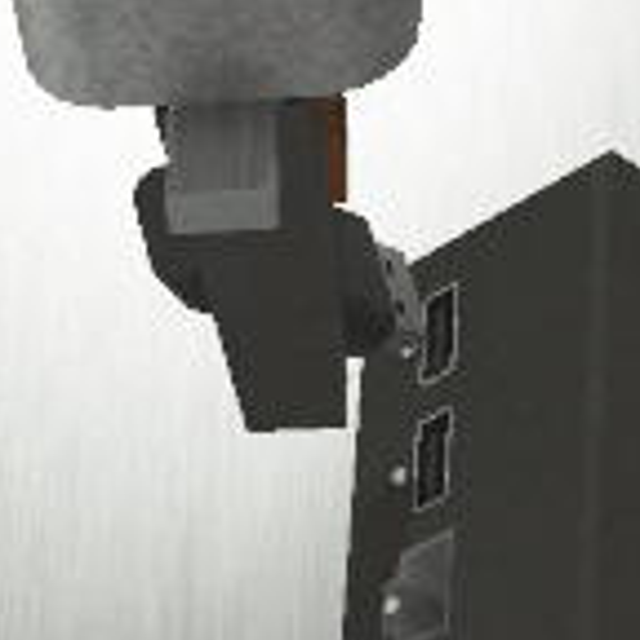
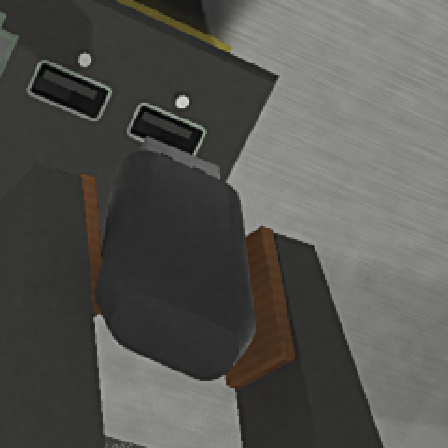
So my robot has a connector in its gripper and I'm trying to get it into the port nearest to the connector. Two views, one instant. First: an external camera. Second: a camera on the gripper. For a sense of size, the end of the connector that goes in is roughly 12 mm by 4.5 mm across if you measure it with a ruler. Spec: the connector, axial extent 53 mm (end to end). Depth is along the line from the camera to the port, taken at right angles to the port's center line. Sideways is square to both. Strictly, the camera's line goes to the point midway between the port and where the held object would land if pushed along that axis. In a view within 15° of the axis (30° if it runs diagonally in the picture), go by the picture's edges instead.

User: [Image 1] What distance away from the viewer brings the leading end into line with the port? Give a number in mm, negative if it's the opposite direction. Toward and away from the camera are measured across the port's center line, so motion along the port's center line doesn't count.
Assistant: 3

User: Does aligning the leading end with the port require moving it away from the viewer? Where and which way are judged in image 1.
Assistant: Yes

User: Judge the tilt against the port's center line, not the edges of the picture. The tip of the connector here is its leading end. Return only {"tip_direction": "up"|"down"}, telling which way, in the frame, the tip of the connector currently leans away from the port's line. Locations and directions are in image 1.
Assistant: {"tip_direction": "up"}

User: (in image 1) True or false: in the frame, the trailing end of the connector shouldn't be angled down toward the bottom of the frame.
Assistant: True

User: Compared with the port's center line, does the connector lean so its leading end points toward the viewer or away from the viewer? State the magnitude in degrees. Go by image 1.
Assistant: Away, 27°

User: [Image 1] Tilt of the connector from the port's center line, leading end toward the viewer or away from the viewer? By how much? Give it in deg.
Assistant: Away, 27°

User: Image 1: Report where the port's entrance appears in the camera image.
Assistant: [439, 333]

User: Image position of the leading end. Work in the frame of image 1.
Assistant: [402, 302]

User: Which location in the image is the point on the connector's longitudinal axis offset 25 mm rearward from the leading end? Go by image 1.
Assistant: [296, 266]

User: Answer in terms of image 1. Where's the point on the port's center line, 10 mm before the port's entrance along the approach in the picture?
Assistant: [380, 298]

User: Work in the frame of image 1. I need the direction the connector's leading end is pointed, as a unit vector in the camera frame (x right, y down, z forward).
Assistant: [0.59, 0.13, 0.80]

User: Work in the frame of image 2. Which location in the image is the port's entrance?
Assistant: [166, 131]

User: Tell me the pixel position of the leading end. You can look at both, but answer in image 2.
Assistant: [176, 163]

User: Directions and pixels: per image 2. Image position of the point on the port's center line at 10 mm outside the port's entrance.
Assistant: [196, 149]

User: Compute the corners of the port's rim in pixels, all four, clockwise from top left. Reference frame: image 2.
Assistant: [141, 104], [204, 131], [190, 158], [128, 132]

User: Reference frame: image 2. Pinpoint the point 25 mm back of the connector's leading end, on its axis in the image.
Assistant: [175, 231]

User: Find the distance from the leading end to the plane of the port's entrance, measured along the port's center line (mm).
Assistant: 9 mm

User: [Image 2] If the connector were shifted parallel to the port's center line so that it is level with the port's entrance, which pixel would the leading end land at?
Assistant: [149, 146]

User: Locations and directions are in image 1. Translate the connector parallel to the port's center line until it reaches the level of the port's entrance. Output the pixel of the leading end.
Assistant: [457, 335]

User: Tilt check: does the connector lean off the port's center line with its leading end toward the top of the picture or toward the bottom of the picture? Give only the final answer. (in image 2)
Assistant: Up

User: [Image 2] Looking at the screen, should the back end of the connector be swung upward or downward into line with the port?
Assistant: upward
